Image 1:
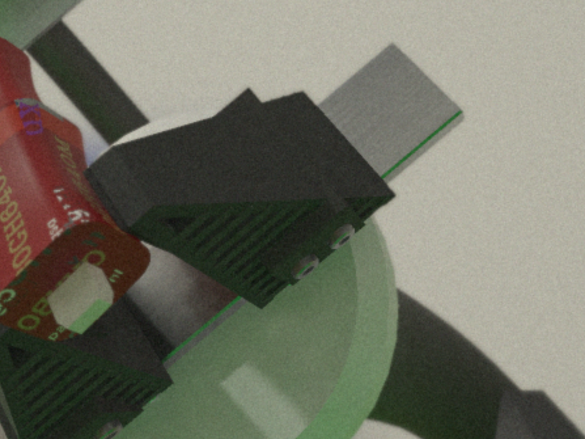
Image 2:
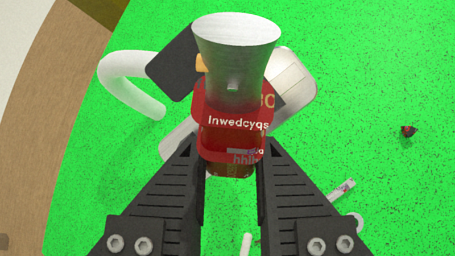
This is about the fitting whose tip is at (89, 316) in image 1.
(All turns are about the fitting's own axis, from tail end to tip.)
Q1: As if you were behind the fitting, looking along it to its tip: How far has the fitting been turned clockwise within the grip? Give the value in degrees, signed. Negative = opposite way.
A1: 5.1
